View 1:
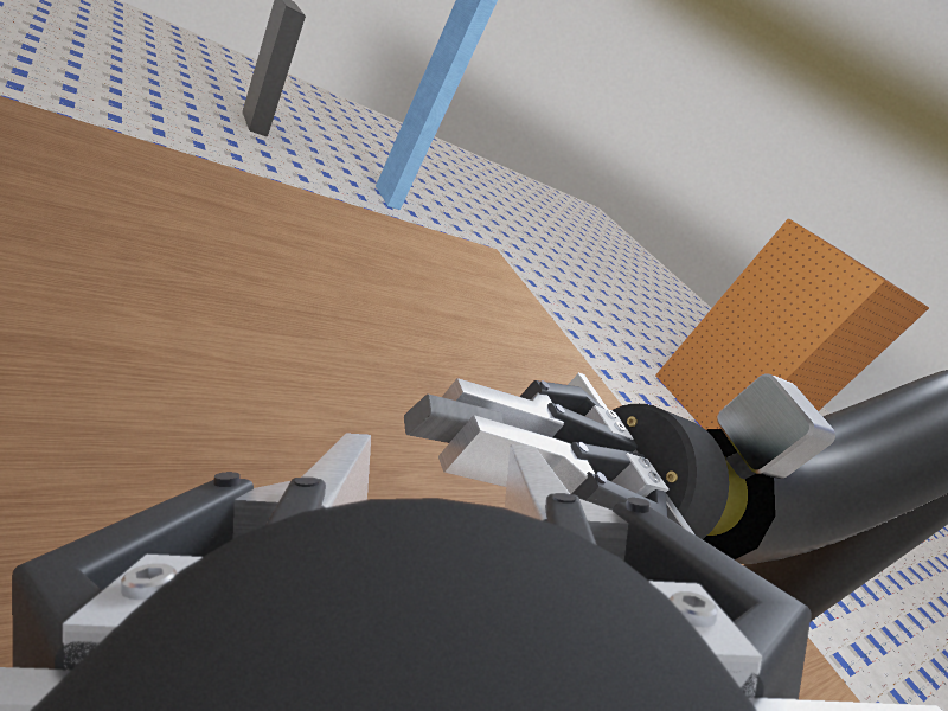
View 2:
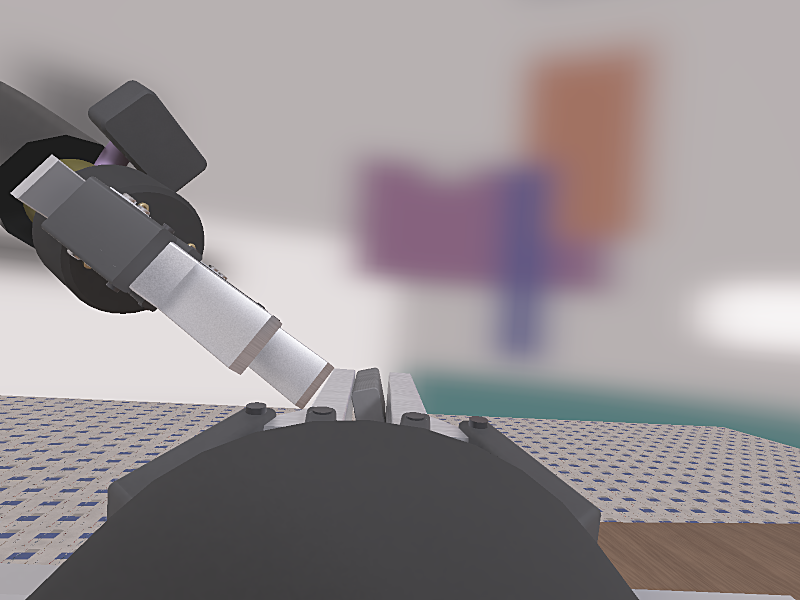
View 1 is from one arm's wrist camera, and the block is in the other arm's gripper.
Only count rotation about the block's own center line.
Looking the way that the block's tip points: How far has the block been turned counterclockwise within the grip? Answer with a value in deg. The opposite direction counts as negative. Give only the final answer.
15
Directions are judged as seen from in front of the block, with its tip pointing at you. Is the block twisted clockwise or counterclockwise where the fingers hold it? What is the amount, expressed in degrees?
clockwise, 15 deg
